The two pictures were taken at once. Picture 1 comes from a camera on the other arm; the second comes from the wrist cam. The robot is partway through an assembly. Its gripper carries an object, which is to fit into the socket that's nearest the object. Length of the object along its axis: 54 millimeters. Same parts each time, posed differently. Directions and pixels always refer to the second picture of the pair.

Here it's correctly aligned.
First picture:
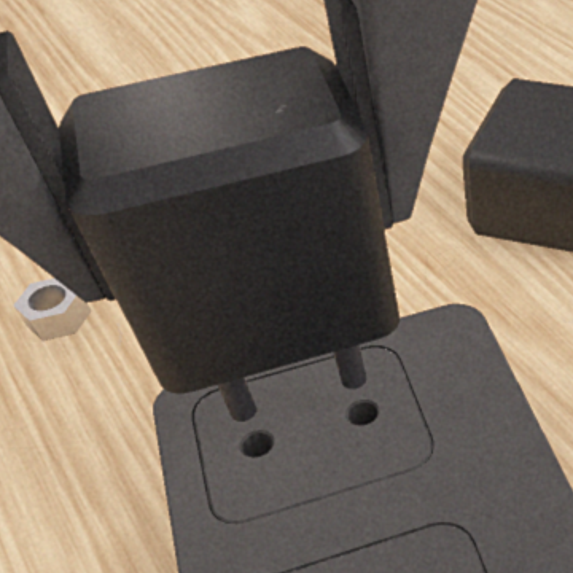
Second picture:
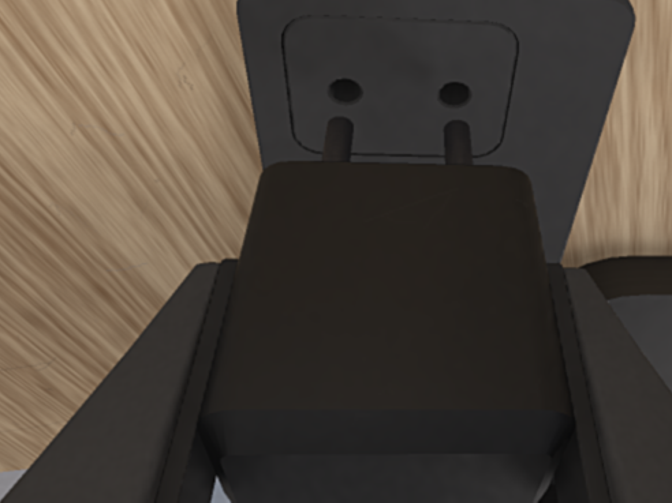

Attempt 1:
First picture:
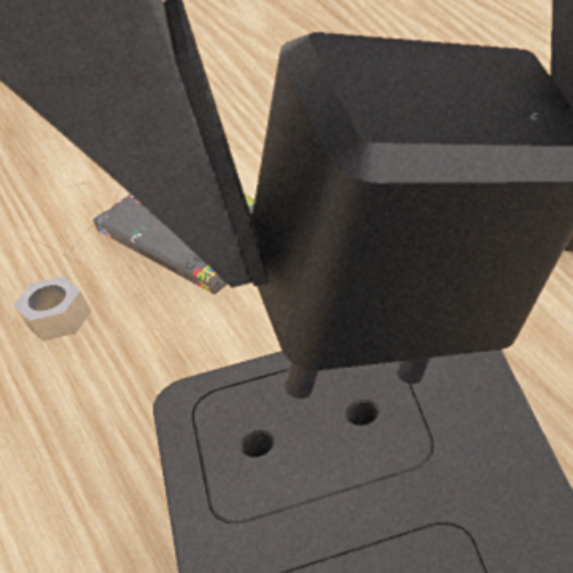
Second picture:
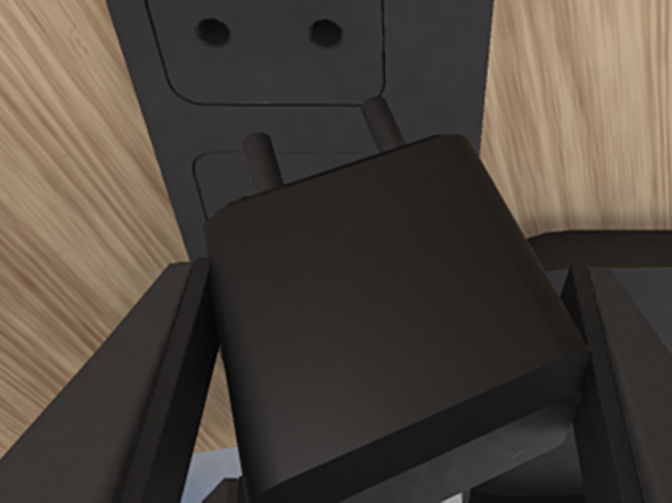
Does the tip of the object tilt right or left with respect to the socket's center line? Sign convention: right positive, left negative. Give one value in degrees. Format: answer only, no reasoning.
-22.1
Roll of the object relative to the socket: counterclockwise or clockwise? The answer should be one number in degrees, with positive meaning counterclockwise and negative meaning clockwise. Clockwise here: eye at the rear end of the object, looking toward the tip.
5.4

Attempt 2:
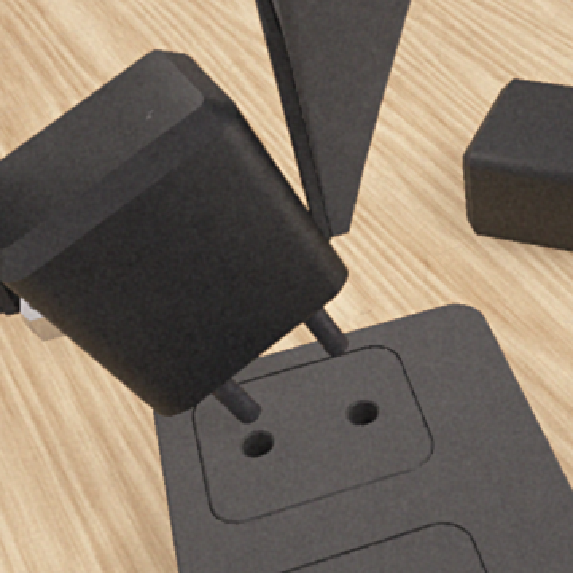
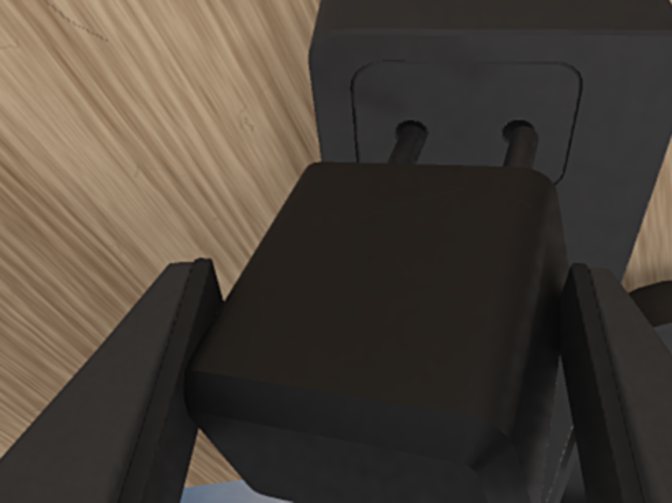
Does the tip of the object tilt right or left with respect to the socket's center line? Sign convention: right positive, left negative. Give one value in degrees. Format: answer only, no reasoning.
16.8
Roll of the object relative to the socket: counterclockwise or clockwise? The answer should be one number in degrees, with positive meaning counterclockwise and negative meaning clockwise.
14.1

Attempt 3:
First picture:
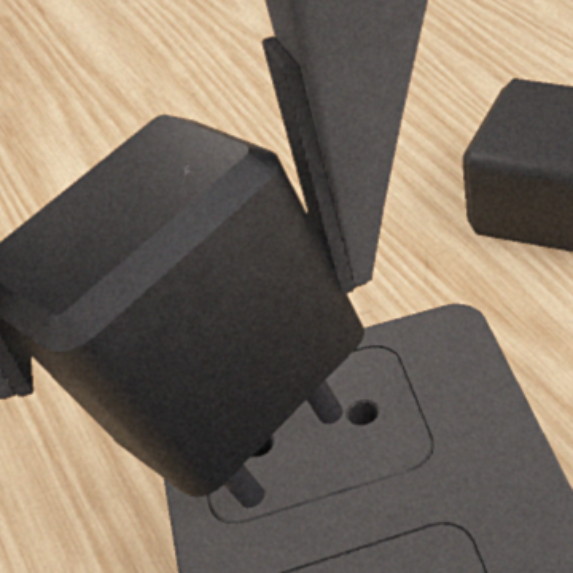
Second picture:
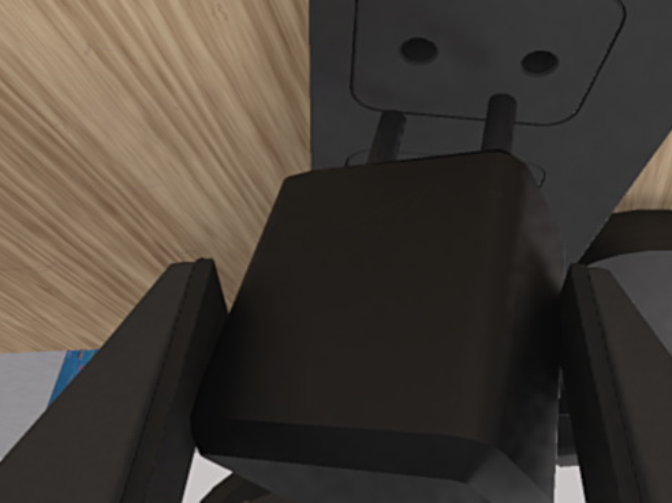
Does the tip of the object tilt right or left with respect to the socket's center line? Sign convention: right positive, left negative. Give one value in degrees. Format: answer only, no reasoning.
9.9
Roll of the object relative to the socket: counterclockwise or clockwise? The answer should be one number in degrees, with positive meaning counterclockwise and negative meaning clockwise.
31.4
